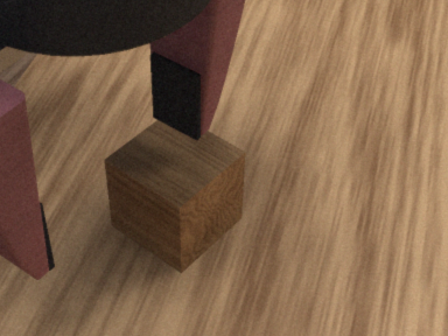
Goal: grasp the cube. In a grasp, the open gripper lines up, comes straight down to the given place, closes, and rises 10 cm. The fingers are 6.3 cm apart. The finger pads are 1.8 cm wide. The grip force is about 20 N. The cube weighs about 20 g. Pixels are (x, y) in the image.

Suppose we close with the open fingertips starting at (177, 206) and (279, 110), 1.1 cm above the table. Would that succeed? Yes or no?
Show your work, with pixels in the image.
Way in: a finger hits the cube at (194, 176).
Answer: No
